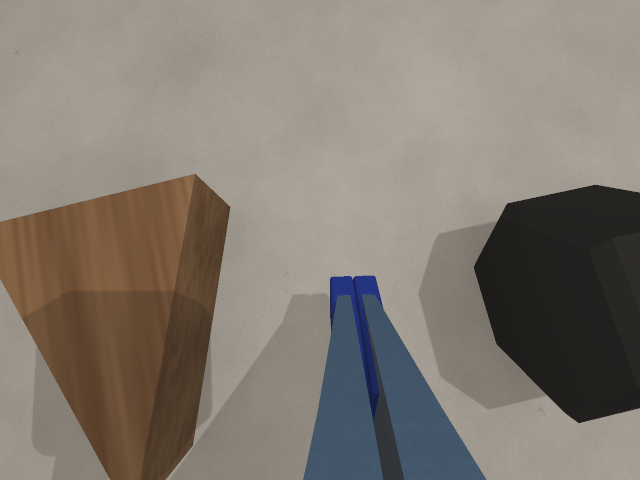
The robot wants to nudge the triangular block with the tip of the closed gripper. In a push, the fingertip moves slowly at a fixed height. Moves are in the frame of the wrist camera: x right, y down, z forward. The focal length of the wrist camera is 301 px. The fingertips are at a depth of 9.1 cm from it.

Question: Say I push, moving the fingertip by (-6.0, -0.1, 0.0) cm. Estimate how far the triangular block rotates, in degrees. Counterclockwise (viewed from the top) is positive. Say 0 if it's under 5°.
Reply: 0
